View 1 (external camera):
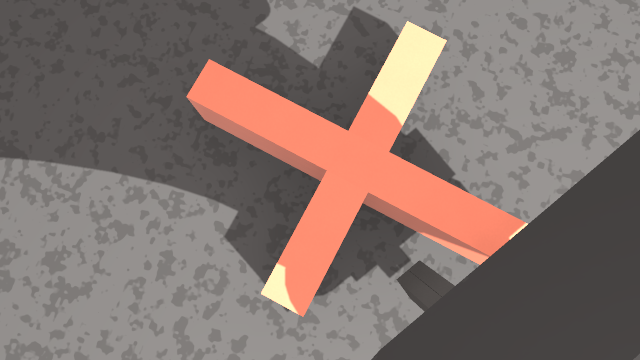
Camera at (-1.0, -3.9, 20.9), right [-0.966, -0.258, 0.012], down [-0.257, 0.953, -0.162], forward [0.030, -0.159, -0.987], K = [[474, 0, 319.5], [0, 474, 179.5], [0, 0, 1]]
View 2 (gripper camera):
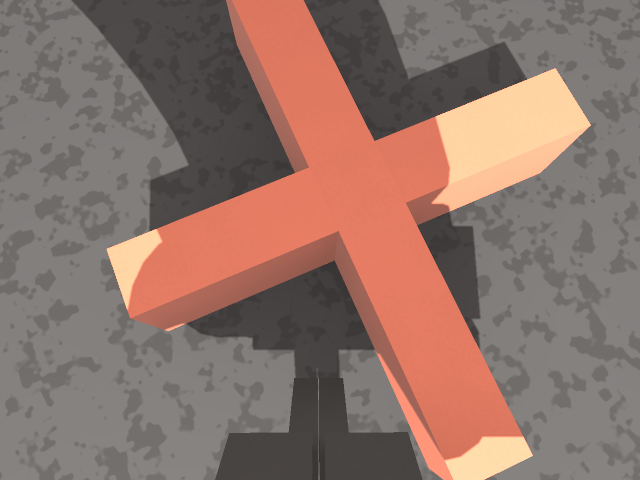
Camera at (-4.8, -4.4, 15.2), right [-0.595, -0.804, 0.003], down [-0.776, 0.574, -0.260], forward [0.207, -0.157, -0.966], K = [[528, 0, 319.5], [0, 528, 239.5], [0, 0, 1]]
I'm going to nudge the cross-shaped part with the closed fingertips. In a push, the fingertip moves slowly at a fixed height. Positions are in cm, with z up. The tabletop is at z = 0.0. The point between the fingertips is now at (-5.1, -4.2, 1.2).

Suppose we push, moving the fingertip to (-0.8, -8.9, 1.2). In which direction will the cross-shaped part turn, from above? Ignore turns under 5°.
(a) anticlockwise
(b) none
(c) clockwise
b

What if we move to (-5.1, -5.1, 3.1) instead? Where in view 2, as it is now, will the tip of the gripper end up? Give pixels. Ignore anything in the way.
(351, 372)
